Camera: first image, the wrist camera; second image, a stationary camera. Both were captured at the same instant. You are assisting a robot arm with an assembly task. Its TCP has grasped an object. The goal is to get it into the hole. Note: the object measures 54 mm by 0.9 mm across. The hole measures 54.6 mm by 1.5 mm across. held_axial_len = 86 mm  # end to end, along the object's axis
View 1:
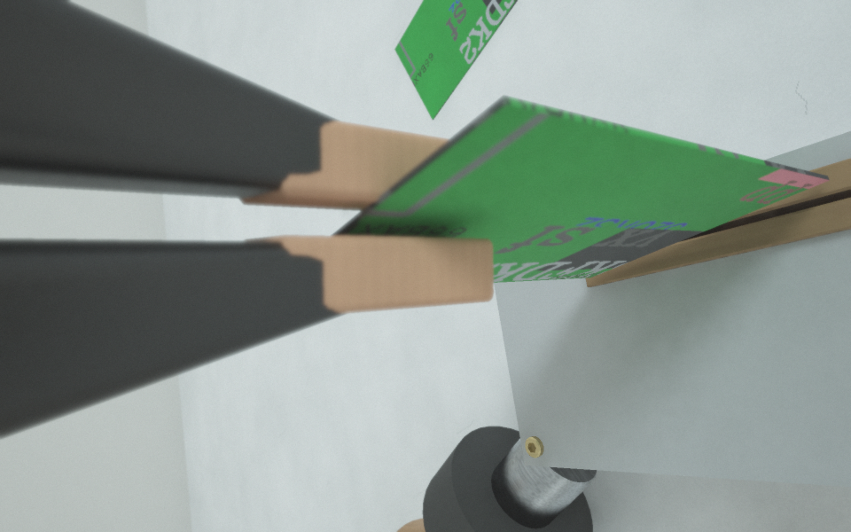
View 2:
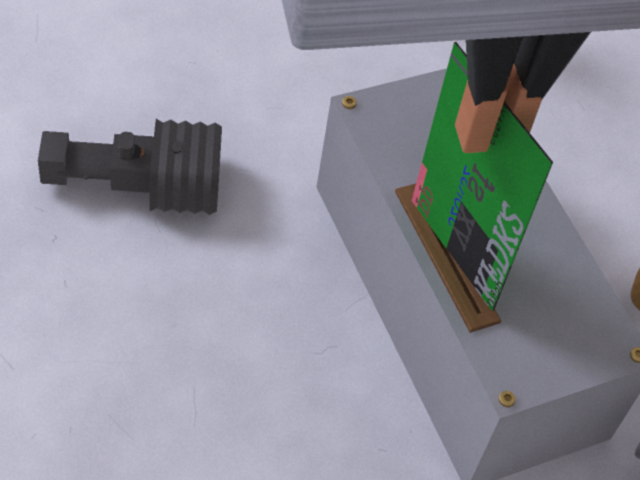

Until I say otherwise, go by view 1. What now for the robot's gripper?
Turn the object 8° clockwise, as seen from its tail end. Shift the object 1.0 mm toward the top of the picture and 2.4 mm toward the viewer. Then guide it straight in.

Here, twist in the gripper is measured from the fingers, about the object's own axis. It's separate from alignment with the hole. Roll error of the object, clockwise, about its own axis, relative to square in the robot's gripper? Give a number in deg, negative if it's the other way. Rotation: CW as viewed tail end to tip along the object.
-20
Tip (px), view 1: (690, 234)
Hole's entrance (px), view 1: (706, 230)
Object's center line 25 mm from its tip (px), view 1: (627, 232)
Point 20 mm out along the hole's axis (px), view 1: (658, 228)
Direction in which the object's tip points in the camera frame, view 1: [0.77, -0.02, 0.63]
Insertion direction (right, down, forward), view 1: [0.77, -0.02, 0.63]
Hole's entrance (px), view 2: (447, 252)
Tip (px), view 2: (451, 254)
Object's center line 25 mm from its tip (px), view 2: (464, 214)
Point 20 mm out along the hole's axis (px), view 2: (457, 220)
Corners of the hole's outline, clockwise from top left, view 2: (415, 197), (418, 196), (480, 310), (476, 311)
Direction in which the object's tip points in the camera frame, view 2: [-0.10, 0.57, 0.82]
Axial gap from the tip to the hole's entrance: 2.0 mm
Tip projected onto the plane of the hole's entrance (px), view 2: (450, 257)
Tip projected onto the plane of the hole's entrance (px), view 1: (695, 235)

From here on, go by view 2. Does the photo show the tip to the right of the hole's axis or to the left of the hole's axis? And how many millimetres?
1.9 mm right

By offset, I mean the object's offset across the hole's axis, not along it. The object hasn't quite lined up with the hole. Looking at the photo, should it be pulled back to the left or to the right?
It should be pulled back to the left.
